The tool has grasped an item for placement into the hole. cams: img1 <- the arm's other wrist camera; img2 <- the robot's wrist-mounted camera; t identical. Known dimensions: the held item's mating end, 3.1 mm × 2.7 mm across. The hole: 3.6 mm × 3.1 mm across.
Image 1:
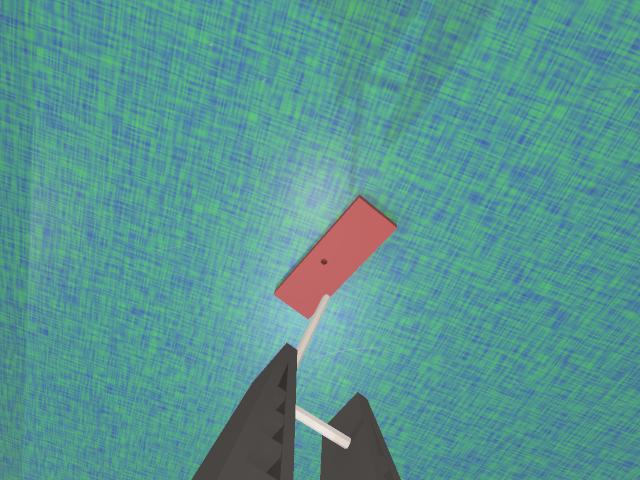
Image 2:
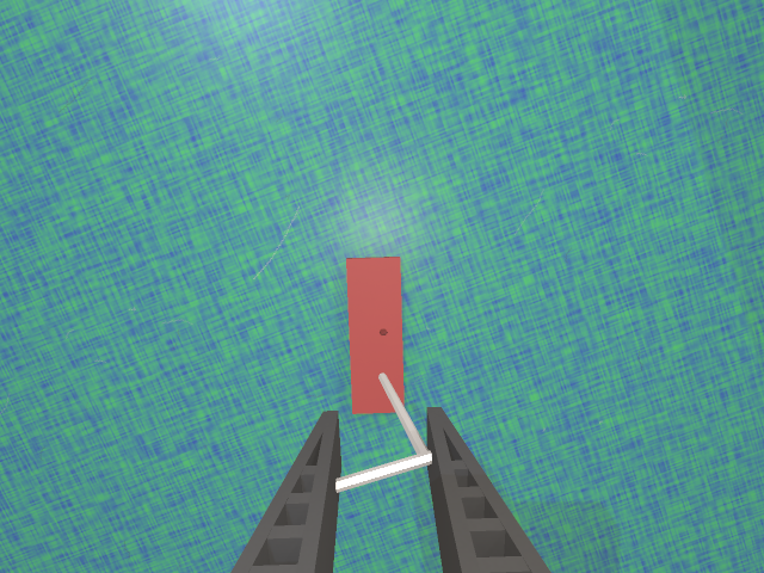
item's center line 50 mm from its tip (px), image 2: [411, 432]
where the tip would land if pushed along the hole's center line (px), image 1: [334, 253]

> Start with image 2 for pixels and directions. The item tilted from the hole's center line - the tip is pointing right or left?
left
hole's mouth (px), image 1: [324, 261]
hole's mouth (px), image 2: [383, 332]
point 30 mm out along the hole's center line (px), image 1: [317, 291]
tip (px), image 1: [326, 297]
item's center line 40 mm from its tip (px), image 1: [301, 348]

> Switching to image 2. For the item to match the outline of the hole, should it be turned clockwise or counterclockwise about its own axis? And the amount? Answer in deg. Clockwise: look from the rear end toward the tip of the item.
Unclear from this view: somewhere between 42.0 deg clockwise and 0.0 deg. A closer look or another angle would help.
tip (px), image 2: [382, 376]

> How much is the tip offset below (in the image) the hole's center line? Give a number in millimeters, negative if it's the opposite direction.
7.3

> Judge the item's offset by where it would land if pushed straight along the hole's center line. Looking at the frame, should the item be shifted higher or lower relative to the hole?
Higher
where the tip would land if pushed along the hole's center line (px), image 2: [381, 347]

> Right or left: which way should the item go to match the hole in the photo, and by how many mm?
Right, 1.0 mm

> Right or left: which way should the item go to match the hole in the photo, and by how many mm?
Right, 1.0 mm
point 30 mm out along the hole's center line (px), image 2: [384, 349]
